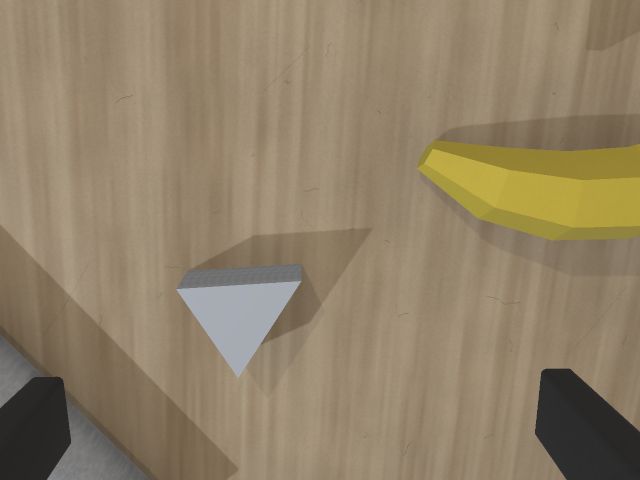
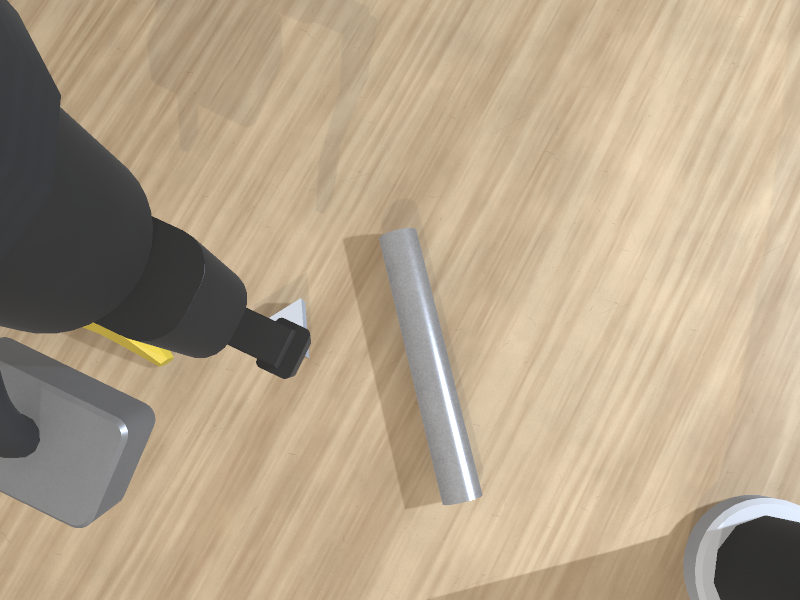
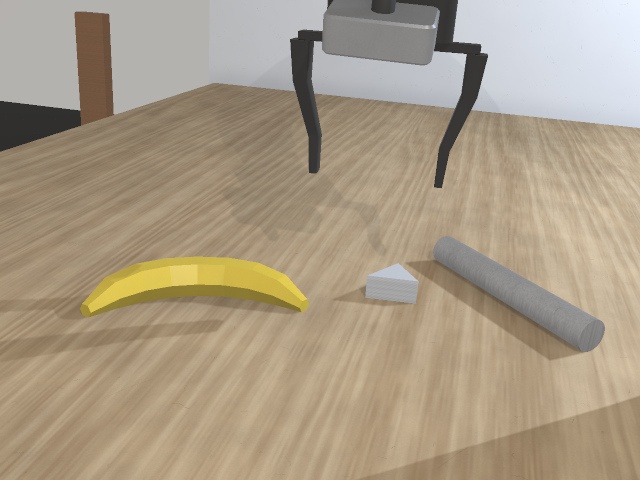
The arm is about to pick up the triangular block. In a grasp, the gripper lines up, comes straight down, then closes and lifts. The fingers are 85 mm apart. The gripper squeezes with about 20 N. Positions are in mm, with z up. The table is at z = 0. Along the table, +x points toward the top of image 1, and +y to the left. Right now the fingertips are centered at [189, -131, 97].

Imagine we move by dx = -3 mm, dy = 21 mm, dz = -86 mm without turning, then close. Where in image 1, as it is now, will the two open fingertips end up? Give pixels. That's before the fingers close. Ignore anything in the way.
[108, 275] and [370, 272]

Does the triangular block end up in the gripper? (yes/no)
yes

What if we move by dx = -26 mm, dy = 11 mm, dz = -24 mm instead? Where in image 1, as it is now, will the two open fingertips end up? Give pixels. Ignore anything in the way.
[70, 458] and [438, 451]

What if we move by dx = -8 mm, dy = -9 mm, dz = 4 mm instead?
[113, 462] and [591, 452]

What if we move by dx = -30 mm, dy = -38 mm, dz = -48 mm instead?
[288, 413] and [593, 407]
